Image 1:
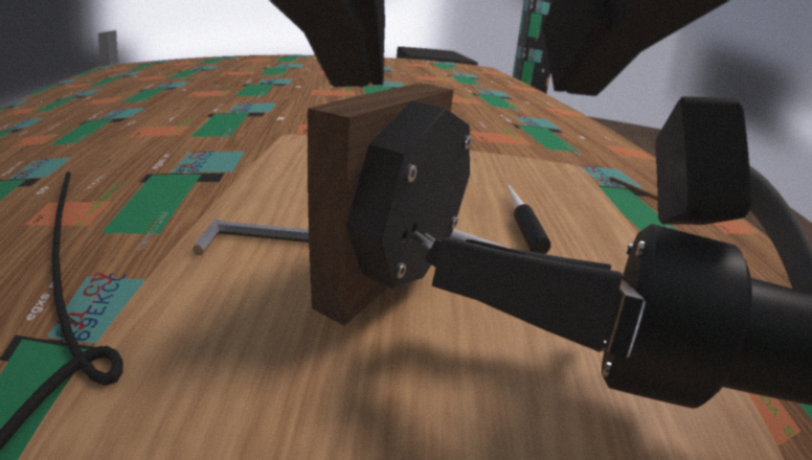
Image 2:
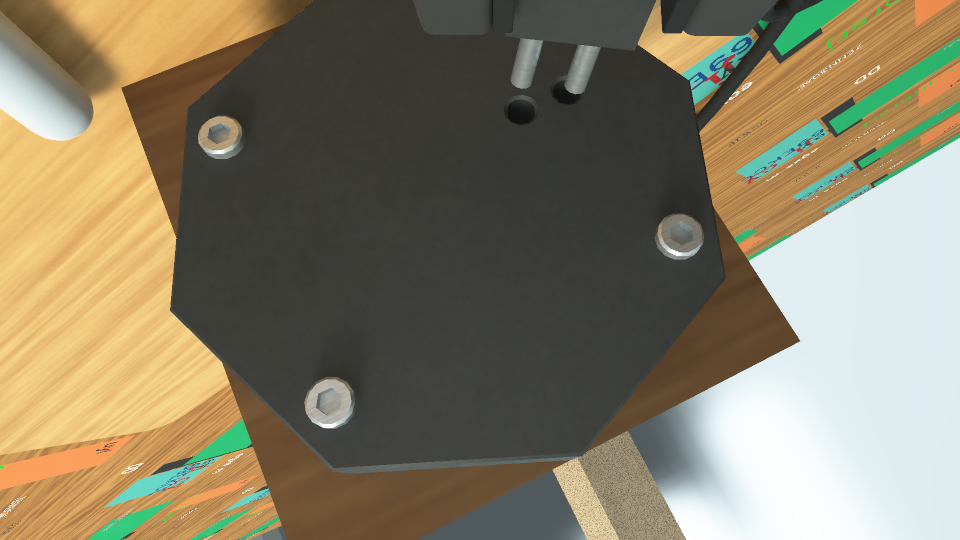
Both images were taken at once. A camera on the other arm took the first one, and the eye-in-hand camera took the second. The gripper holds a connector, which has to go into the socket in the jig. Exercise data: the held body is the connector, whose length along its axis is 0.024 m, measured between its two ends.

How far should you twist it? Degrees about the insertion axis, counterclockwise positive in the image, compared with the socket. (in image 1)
+26
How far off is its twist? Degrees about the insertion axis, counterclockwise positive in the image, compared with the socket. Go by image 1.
-26
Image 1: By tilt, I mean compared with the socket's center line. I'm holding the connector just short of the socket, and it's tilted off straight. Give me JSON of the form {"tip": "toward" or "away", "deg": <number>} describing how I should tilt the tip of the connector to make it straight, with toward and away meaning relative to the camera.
{"tip": "toward", "deg": 7}
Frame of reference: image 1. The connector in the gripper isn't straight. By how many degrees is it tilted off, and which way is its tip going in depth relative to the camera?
7°, tip away from the camera
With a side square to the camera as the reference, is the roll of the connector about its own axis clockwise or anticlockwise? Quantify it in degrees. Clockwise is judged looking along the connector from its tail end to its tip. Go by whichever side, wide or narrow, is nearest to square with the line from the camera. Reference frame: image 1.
13 degrees anticlockwise
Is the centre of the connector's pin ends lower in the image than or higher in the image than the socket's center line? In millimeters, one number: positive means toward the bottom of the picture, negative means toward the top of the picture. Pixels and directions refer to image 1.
-0.3
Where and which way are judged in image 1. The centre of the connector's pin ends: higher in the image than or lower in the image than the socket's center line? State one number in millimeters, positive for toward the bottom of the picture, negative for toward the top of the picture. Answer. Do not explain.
-0.3
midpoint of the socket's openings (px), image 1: (409, 232)
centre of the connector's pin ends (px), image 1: (420, 235)
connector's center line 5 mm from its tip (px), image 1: (429, 242)
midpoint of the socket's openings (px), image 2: (544, 99)
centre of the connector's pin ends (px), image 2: (548, 83)
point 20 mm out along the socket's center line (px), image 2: (559, 10)
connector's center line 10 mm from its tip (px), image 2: (565, 27)
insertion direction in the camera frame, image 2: [0.00, 0.31, 0.95]
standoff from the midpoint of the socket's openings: 4.8 mm
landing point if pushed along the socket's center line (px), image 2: (545, 101)
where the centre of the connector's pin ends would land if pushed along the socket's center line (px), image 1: (409, 231)
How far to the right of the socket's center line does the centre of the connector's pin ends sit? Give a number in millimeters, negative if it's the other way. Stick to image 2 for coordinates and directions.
0.1
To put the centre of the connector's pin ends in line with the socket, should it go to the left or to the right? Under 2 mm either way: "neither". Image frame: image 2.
neither
